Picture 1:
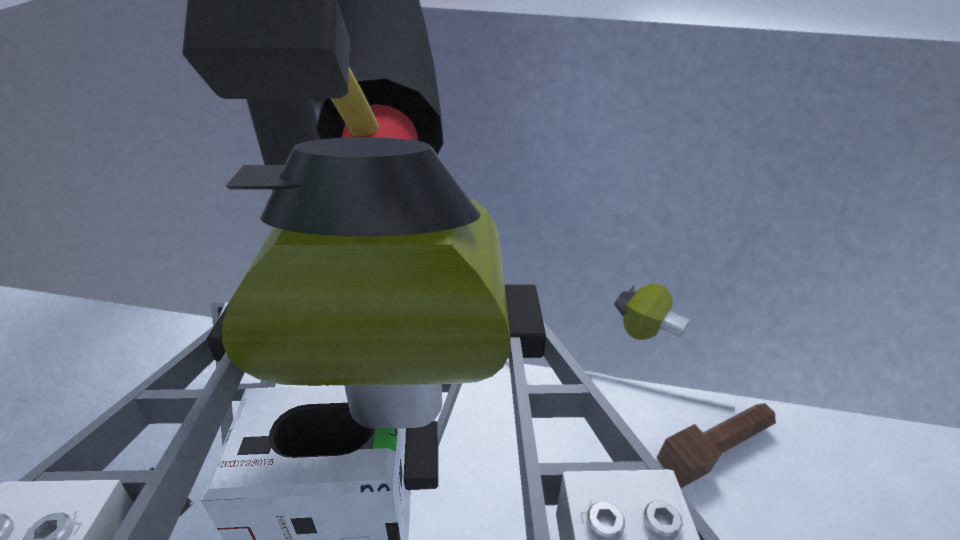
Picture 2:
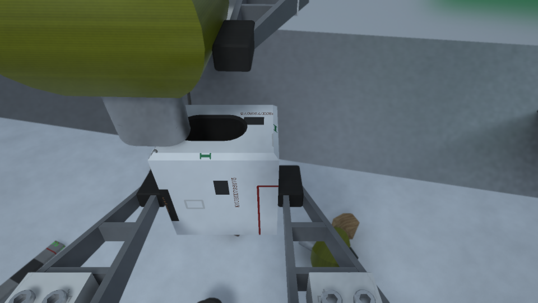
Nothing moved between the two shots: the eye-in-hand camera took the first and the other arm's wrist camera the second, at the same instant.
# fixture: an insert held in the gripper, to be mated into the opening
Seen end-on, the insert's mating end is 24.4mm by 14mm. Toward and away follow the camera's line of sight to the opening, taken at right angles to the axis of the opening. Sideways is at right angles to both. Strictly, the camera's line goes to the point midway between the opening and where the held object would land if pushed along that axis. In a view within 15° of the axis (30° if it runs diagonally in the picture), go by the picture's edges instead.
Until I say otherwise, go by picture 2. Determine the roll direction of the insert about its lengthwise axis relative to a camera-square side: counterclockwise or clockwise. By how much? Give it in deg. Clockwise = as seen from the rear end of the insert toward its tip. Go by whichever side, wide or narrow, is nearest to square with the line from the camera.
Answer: 29° clockwise
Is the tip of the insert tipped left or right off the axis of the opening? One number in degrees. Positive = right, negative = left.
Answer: 0
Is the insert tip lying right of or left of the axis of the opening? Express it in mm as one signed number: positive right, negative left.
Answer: -19
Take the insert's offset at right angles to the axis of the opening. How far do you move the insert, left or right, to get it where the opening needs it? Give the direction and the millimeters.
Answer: 19 mm right
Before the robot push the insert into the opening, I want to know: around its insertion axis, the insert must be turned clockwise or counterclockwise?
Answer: Counterclockwise
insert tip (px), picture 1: (396, 407)
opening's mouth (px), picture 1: (322, 428)
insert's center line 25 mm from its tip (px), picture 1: (387, 339)
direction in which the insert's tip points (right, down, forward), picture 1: [-0.01, 0.81, 0.59]
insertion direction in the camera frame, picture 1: [-0.01, 0.81, 0.59]
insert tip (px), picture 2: (156, 134)
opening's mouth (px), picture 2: (211, 127)
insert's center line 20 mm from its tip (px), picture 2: (139, 82)
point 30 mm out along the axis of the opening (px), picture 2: (197, 46)
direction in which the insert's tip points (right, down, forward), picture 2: [0.00, 0.75, 0.66]
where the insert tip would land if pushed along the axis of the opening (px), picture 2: (156, 135)
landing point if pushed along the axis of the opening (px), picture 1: (397, 409)
